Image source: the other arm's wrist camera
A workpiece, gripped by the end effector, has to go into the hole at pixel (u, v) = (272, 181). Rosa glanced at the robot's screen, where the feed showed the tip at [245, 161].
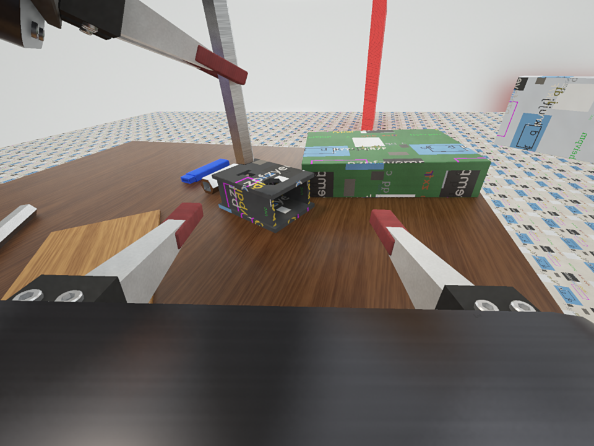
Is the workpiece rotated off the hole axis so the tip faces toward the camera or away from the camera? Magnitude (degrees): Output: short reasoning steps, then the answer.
If it were straight, the workpiece would be seen about 72° from end-on
It's seen about 68° from end-on
Its top leans 72 - 68 = 4° toward the camera, so its tip points away from the camera
So: away, 4 deg
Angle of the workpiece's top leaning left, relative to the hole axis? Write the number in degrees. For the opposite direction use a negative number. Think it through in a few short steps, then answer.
Tip at [245, 161]
50 mm back along its center line: [229, 79]
If it were straight, that would be at [232, 78]
The difference has a component of 2.2 px left
At about 1.75 px/mm, that's 2.2 / 1.75 = 1.3 mm
Its top leans asin(1.3 / 50) = 1° that way, so its tip points right
So: 1
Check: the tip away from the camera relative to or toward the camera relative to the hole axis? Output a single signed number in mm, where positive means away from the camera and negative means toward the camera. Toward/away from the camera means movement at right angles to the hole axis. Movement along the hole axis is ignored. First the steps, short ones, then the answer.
Tip at [245, 161], hole at [272, 181]
Gap along the axis ≈ 23.0 mm
Pushed straight in, it lands at [250, 191]
Its miss has a component of 7.5 px toward the camera
Scale that way ≈ 0.53 px/mm
Offset = 7.5 / 0.53 = 14.2 mm
So: -14.2
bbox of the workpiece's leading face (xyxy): [238, 158, 252, 164]
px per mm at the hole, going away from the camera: 0.5
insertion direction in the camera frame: [0.04, 0.84, 0.54]
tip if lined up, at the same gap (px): [269, 153]
